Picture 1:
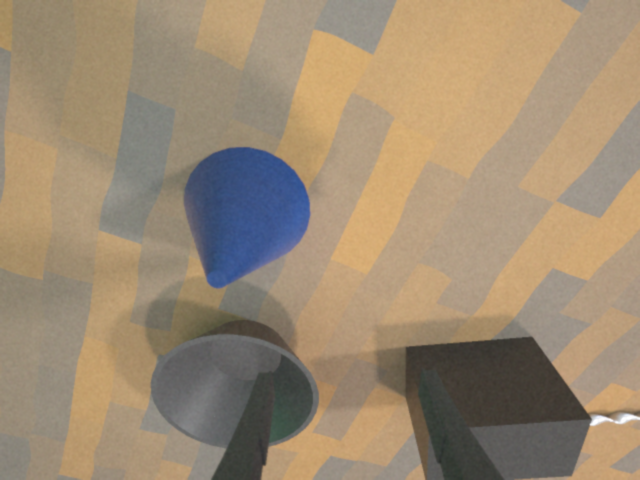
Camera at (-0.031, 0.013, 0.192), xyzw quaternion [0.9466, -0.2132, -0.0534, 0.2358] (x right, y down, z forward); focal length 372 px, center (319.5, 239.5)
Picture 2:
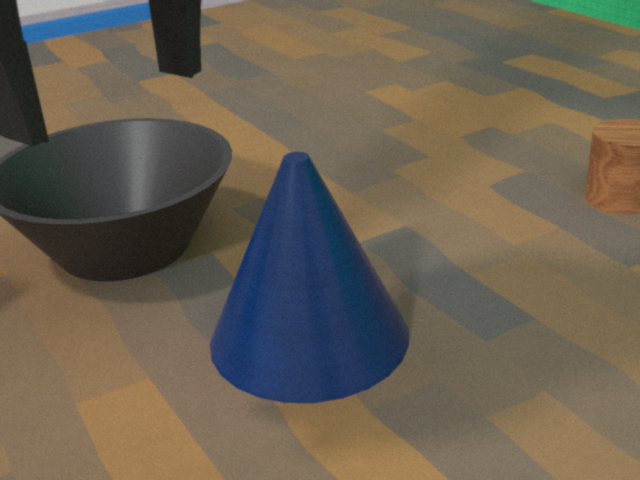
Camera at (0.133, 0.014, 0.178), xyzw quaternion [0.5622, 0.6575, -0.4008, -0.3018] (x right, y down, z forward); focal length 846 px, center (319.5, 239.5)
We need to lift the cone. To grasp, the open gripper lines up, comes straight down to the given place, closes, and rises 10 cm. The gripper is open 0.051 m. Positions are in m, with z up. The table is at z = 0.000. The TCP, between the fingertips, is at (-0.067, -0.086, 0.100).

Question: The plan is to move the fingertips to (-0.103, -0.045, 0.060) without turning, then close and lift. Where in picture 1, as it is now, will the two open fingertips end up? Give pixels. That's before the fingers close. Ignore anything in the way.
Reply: (160, 268) and (282, 266)

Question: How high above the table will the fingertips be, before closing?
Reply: 0.060 m

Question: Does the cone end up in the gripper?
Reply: Yes
